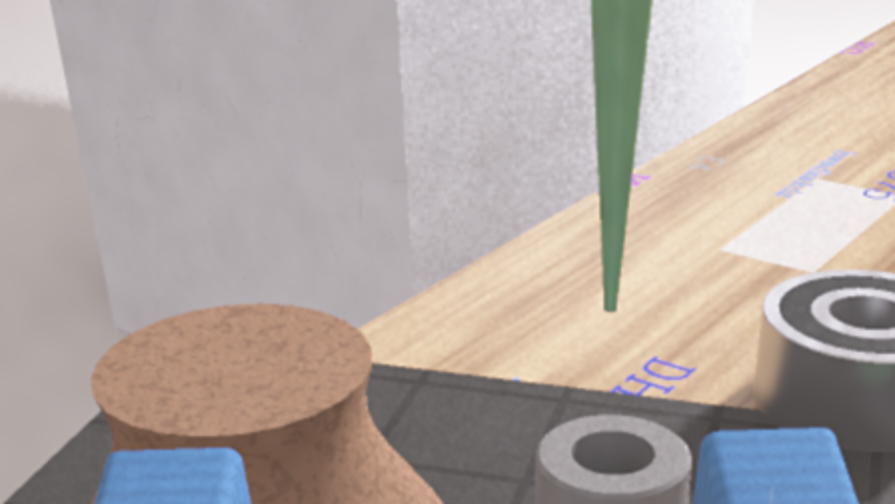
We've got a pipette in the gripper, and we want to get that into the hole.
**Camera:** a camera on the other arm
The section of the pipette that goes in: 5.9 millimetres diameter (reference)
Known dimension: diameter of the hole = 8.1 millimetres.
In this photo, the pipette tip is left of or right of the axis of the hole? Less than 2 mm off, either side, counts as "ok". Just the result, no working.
ok
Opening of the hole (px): (613, 452)
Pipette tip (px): (610, 310)
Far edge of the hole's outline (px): (613, 430)
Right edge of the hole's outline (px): (655, 453)
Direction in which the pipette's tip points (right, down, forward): [0.02, 0.83, 0.55]
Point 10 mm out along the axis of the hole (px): (617, 359)
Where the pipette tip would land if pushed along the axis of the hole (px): (604, 451)
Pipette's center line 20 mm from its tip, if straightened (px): (619, 85)
